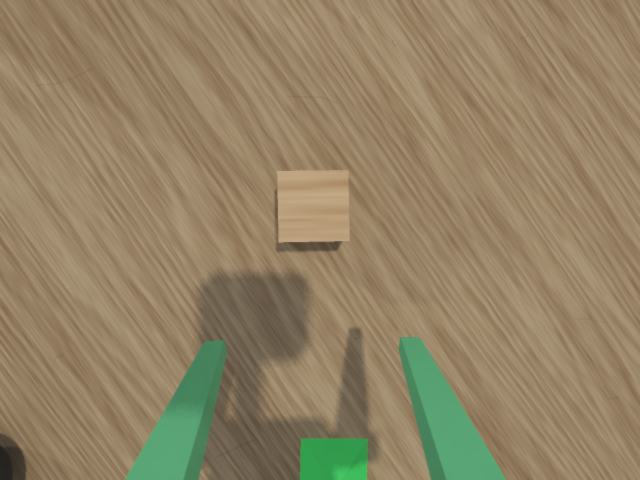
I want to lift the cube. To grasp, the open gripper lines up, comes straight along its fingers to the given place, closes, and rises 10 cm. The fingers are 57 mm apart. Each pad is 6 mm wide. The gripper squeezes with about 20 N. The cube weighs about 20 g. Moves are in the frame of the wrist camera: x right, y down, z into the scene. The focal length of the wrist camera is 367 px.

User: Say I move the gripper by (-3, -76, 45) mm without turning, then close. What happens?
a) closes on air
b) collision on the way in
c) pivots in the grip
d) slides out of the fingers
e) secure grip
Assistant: a

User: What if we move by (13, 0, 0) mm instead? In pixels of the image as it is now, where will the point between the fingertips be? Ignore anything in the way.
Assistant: (351, 343)

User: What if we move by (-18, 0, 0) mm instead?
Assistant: (257, 344)

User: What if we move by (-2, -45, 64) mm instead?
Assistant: (310, 218)

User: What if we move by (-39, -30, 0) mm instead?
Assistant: (193, 253)

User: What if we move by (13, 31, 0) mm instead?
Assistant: (353, 438)

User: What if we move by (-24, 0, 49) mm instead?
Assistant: (263, 314)

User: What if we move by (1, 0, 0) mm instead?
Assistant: (317, 344)

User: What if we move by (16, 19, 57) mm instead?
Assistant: (349, 350)
